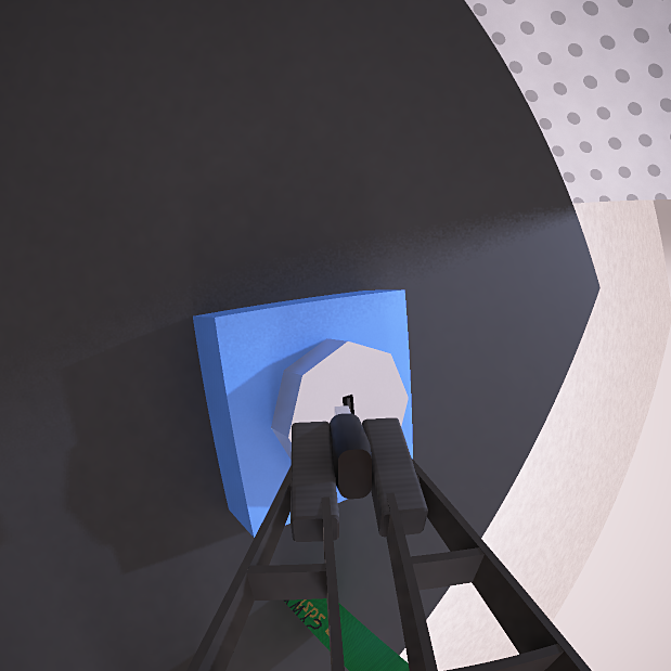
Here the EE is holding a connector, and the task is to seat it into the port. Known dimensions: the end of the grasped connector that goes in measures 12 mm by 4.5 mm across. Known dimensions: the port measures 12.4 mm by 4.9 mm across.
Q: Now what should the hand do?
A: Swing the connector's tail end 14° up in the image and 28° away from the camera, pivoting on its tip. Roll it 4° counterclockwise, as seen from its tail end. Shift the connector 5 mm up in the image and 16 mm away from the camera. Then guide it straight in.
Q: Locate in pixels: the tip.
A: [341, 424]
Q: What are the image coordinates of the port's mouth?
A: [348, 411]
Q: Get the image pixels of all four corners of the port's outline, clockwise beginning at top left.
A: [342, 397], [352, 393], [355, 425], [345, 428]
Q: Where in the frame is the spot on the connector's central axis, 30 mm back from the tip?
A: [351, 462]
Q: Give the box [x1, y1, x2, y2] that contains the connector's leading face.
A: [334, 405, 349, 442]
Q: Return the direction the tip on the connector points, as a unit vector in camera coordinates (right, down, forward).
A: [-0.02, -0.24, 0.97]
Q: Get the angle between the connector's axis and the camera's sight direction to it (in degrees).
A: 19°
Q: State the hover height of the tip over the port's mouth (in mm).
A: 18 mm
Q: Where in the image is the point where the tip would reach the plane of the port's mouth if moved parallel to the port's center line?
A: [311, 411]
